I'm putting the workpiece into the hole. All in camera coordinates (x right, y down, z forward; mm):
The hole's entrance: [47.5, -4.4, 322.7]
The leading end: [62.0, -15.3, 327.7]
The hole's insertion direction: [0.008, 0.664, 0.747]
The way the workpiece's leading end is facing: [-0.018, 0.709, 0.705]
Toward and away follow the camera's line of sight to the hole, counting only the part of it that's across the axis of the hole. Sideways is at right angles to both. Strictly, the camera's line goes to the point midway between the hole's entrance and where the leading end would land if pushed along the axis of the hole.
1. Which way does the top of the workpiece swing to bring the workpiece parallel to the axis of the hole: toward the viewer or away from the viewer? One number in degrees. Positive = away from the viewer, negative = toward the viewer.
-3.8

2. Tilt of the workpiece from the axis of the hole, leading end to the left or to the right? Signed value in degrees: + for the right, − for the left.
-0.6

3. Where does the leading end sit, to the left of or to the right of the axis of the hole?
right

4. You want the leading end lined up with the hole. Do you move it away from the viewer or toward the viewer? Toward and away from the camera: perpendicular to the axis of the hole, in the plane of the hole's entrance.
toward
